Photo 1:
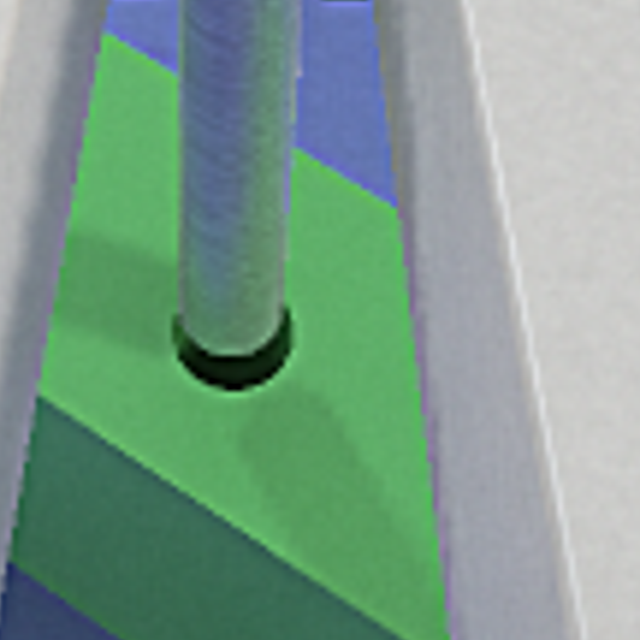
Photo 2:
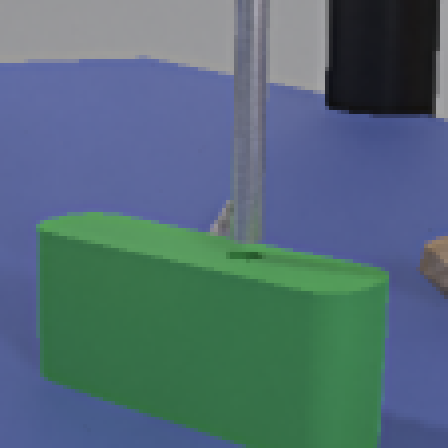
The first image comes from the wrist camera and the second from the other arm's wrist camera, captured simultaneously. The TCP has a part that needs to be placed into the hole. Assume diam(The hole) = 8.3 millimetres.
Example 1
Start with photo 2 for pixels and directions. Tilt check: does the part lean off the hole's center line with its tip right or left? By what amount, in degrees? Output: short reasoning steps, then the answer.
Tip at [246, 239]
30 mm back along its center line: [250, 102]
If it were straight, that would be at [250, 102]
The difference has a component of 0.2 px left
At about 4.75 px/mm, that's 0.2 / 4.75 = 0.0 mm
Its top leans asin(0.0 / 30) = 0° that way
Answer: 0°
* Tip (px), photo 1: [230, 306]
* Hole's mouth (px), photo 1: [233, 332]
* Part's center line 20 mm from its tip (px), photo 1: [235, 163]
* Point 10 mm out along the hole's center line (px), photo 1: [235, 266]
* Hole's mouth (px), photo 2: [245, 255]
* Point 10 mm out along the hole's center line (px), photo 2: [246, 210]
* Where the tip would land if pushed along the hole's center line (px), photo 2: [246, 255]
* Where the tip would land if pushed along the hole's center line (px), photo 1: [230, 330]
